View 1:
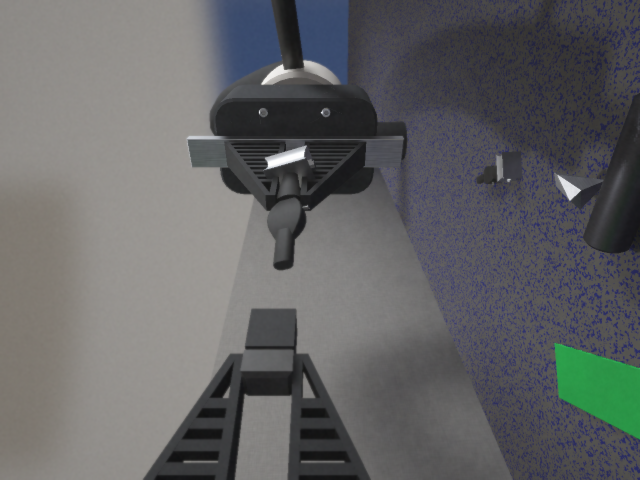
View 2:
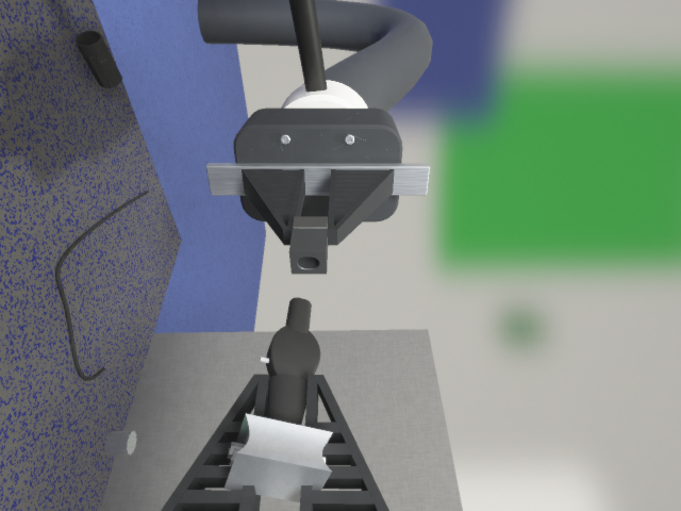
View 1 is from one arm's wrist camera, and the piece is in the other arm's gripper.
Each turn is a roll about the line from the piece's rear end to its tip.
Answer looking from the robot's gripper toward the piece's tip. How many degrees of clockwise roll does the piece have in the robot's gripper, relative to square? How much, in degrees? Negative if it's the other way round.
19.0
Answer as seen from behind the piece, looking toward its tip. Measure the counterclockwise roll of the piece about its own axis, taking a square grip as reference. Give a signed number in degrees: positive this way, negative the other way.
-19.0
